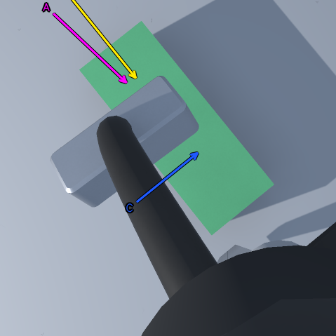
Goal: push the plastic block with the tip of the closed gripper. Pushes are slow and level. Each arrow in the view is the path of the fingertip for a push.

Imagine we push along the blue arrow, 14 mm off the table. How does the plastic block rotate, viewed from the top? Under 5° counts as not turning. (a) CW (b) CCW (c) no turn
b
